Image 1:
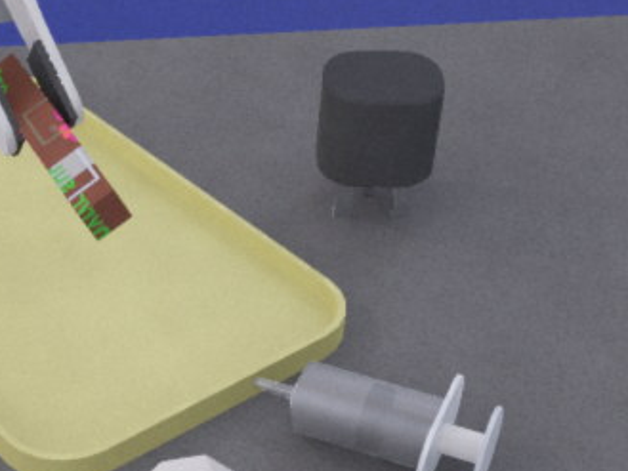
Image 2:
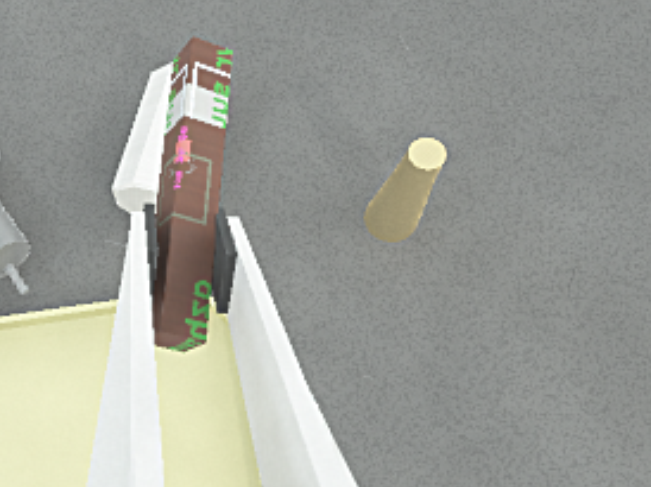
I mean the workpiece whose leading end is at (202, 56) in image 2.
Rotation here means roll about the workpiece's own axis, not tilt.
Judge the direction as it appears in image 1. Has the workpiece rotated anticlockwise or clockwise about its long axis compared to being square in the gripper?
anticlockwise
